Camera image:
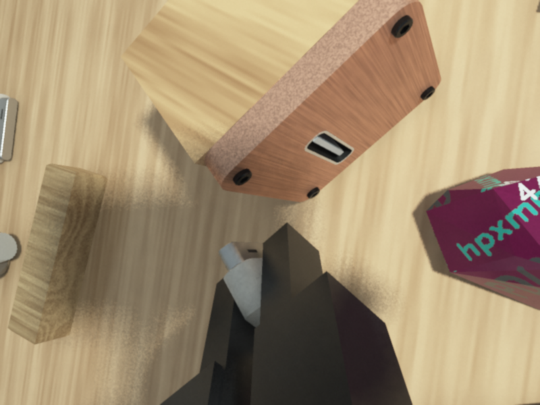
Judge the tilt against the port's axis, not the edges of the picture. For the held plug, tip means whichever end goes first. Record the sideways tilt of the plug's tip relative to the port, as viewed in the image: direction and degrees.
Right, 4°
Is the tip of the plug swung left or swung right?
It's swung right.
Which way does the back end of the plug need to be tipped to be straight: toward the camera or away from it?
The back end needs to be tipped away from the camera.
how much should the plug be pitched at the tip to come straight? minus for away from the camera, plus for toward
+3°
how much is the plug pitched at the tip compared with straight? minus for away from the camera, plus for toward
-3°
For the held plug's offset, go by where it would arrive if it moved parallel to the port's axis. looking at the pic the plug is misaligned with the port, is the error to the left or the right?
to the left
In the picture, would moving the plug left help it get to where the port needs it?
No
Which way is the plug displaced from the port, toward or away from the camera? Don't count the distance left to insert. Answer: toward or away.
away
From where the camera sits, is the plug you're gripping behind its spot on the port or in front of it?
Behind
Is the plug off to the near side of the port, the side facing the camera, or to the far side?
far
